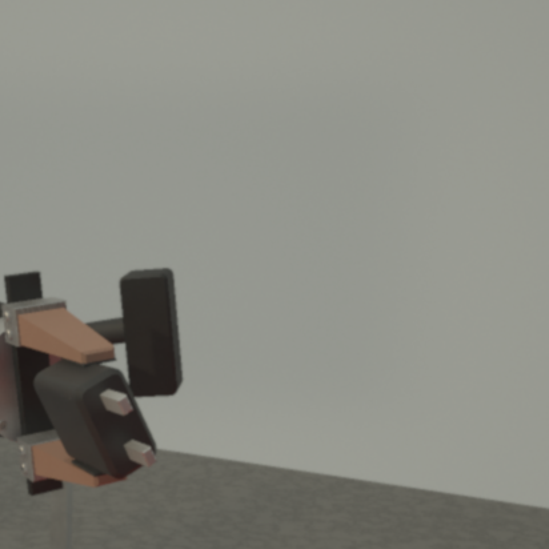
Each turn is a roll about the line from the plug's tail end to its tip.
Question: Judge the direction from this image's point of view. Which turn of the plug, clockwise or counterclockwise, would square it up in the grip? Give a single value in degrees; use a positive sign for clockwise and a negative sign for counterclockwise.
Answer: +19
